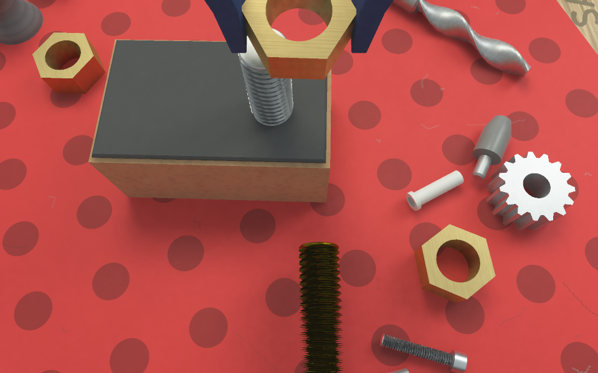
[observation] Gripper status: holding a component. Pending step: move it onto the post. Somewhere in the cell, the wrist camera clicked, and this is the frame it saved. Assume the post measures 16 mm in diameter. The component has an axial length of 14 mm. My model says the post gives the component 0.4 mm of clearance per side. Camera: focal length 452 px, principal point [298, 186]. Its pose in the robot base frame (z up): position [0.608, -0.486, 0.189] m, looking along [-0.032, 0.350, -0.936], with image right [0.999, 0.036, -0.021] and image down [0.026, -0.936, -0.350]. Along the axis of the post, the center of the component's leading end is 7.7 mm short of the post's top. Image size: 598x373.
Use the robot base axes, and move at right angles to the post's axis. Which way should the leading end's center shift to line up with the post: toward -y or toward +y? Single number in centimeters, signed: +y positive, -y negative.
0.20
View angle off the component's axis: 27°
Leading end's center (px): [299, 36]

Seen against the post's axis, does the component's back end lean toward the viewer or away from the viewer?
Toward

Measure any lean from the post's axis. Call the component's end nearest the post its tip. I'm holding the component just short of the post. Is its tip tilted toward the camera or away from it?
Away from the camera.
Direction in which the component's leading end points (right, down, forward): [0.00, 0.15, 0.99]

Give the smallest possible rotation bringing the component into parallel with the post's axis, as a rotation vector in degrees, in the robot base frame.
[-12, -2, 0]

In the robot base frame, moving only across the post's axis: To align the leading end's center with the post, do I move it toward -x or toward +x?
-x
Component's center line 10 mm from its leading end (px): [299, 17]

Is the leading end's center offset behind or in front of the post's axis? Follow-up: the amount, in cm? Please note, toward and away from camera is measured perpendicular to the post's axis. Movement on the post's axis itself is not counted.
0.33 cm in front

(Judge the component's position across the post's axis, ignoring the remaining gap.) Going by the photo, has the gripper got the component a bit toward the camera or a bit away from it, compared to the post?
A bit toward the camera, 3.3 mm.
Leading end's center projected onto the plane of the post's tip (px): [299, 53]
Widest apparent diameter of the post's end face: 48 px
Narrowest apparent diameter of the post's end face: 40 px
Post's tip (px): [263, 47]

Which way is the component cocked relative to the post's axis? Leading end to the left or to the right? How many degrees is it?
0°
